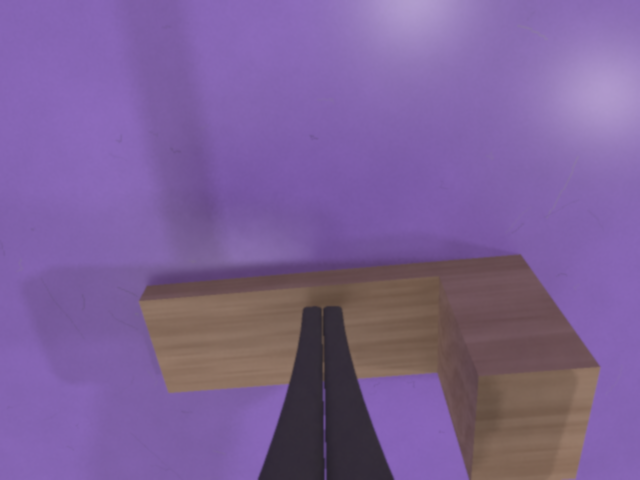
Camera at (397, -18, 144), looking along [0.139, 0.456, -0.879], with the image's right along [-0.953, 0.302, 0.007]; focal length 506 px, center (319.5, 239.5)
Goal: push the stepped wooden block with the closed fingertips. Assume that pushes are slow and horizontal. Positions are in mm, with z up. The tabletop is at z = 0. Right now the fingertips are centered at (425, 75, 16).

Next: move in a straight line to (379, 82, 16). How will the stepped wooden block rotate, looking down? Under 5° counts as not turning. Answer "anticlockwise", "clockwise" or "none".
clockwise
